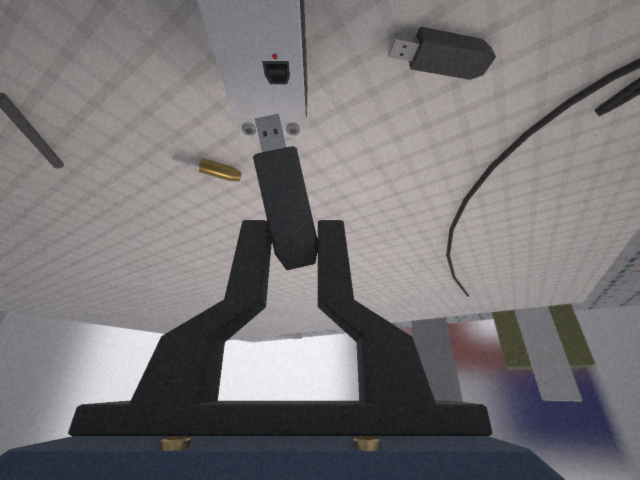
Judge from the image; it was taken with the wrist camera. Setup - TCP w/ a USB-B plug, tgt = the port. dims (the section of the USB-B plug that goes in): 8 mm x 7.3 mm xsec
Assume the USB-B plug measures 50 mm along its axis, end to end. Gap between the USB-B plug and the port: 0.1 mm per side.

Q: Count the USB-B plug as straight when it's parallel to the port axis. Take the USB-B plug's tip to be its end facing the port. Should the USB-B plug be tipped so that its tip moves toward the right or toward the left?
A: Its tip should move toward the right.
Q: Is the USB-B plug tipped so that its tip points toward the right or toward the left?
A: Its tip points toward the left.
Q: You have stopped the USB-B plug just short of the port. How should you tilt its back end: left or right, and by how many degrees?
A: Left, 19°
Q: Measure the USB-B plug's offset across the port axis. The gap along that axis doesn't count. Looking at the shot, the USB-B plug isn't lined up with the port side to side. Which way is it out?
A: Left
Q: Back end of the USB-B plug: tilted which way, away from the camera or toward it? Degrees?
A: Away from the camera, 23°
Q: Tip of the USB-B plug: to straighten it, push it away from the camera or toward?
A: Away
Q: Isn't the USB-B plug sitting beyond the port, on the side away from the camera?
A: No
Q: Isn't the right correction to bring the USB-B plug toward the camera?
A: No
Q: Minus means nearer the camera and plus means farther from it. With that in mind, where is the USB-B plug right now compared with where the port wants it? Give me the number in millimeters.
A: -2.8 mm
